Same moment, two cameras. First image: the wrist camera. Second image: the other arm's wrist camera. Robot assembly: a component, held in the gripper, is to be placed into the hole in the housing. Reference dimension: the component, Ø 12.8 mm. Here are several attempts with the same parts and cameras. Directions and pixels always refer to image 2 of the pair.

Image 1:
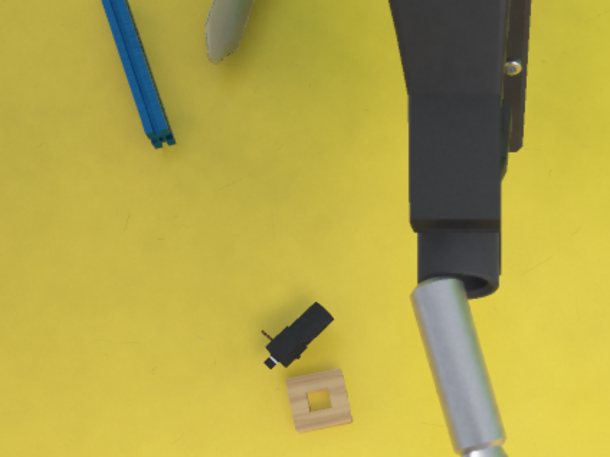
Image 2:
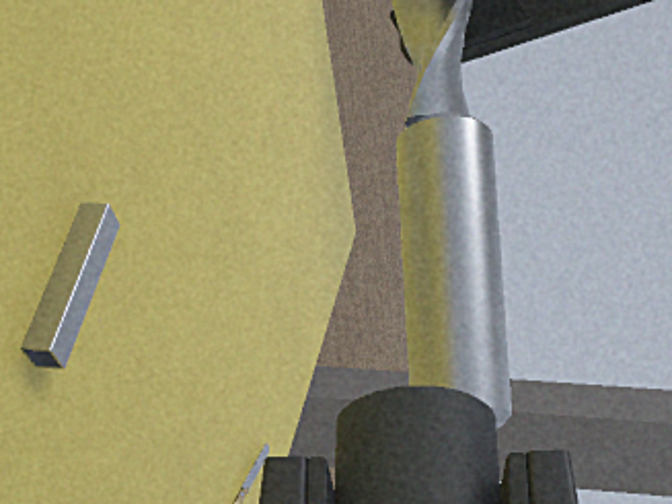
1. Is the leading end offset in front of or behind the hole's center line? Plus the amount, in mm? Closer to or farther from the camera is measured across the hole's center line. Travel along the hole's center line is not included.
behind, 5 mm

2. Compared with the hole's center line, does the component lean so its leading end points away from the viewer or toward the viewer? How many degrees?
away, 16.0°

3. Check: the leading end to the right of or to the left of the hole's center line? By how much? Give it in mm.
right, 6 mm

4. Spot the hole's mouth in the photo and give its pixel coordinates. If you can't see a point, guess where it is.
(415, 422)

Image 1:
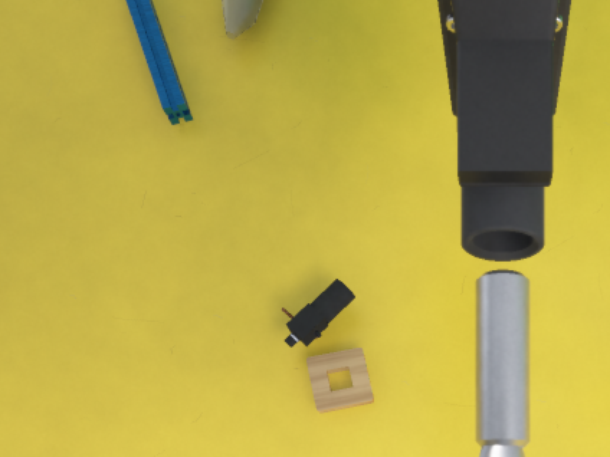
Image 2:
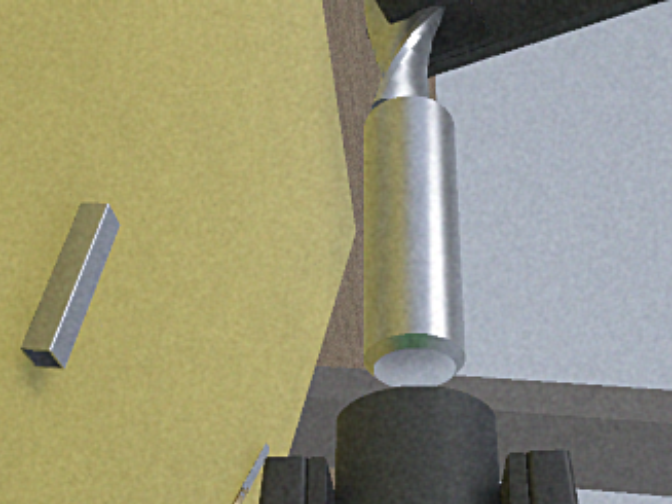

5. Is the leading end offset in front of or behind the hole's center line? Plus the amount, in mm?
0 mm

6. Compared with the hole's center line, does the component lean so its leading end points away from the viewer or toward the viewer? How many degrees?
0.0°

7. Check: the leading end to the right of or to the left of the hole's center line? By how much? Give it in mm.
0 mm

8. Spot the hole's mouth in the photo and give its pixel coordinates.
(415, 422)

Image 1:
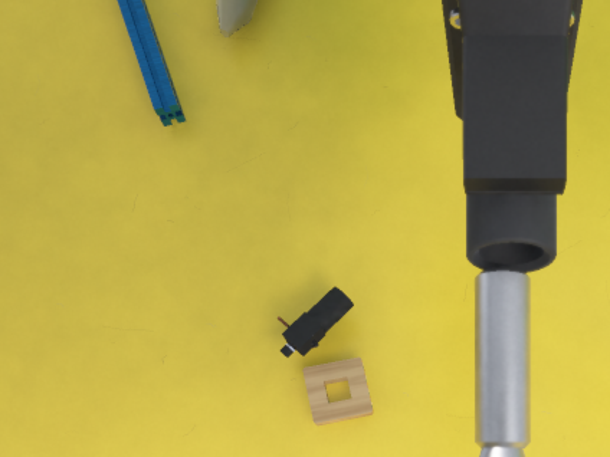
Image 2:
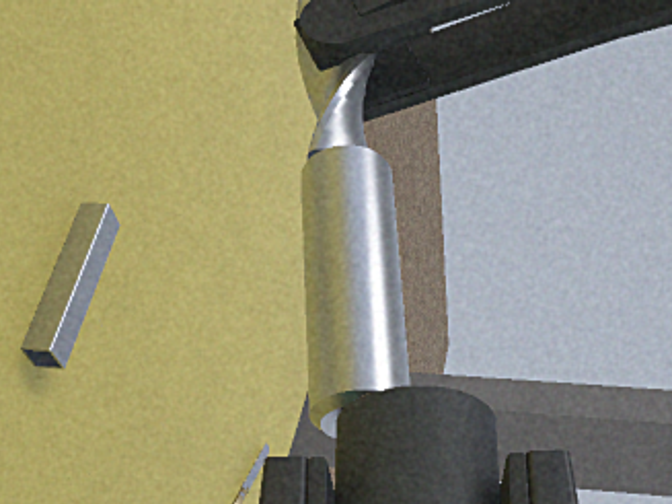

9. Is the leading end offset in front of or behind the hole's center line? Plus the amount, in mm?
behind, 2 mm

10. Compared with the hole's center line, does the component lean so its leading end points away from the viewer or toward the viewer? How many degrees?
0.0°

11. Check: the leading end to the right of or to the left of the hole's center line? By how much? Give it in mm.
left, 7 mm

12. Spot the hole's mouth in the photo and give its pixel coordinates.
(415, 422)

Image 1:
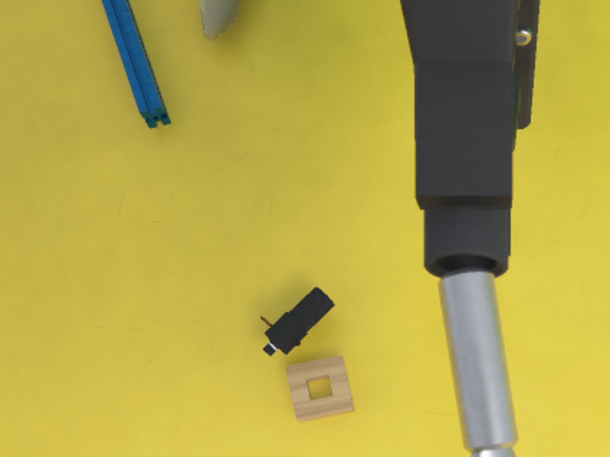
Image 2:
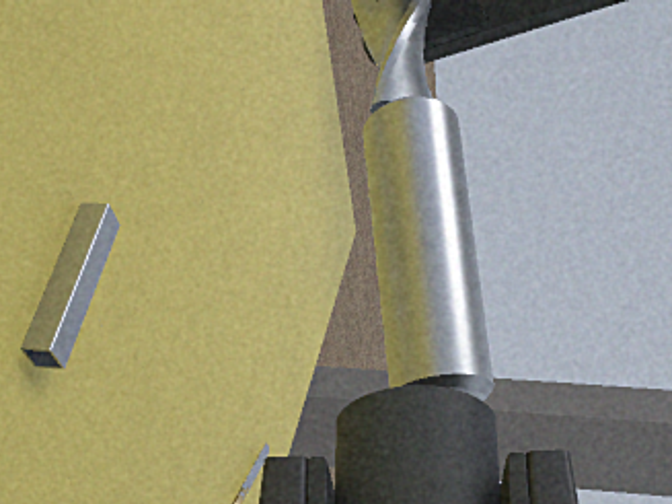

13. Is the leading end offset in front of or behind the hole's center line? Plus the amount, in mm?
0 mm

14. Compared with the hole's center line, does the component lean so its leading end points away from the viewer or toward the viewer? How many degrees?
away, 8.8°

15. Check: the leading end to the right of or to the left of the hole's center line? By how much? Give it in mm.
right, 3 mm

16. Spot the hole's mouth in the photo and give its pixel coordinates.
(415, 422)
